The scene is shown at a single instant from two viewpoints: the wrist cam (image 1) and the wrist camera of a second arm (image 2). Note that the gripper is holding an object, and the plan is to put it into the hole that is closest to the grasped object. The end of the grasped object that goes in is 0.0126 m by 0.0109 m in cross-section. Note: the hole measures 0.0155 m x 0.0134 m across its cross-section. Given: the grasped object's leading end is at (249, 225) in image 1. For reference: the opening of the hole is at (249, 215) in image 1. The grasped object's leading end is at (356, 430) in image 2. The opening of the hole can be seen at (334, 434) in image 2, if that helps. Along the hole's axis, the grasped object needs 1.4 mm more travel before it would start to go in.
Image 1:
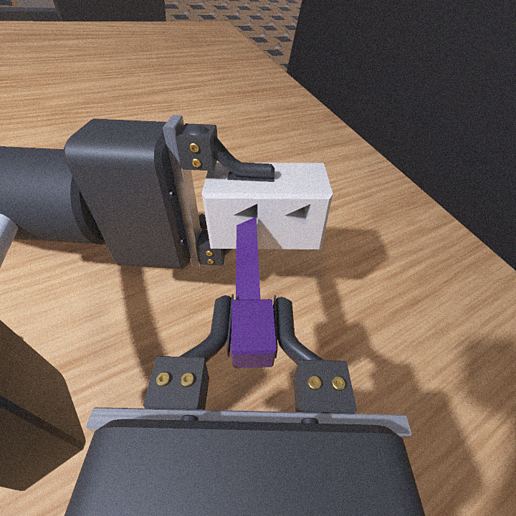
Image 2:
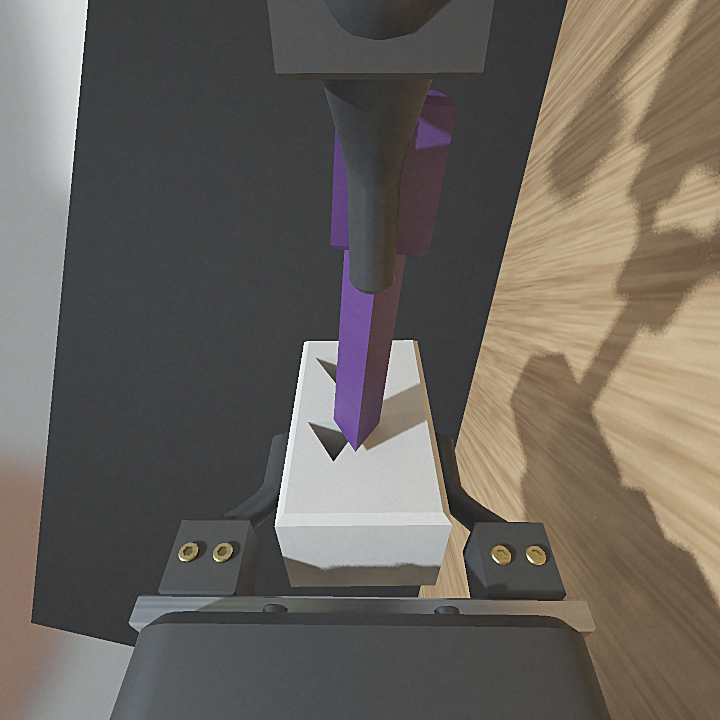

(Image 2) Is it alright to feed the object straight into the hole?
Not yet. Tilt the object's tail end 5.3° to the left and 2.8° toward the viewer, pivoting on its tip. Shift the object 6 mm to the left. Then slide it straight in.
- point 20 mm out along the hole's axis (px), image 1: (248, 239)
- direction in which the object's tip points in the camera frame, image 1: [-0.04, -0.77, 0.63]
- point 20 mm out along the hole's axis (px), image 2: (331, 379)
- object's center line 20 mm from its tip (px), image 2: (362, 372)
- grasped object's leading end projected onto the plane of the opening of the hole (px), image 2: (356, 434)
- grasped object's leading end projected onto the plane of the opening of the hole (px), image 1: (249, 223)

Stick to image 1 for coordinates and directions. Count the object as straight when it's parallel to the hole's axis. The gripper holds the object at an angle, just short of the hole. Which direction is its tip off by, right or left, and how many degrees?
Left, 3.4 degrees

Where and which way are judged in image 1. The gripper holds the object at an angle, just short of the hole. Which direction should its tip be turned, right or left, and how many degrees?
Right, 3.4 degrees
